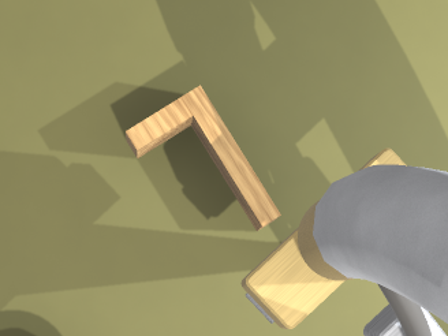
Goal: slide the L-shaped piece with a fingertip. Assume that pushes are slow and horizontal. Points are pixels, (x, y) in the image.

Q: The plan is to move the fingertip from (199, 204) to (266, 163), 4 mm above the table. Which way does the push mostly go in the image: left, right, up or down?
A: right

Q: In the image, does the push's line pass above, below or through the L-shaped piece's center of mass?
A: Below it

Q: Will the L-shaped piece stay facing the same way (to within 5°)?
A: No
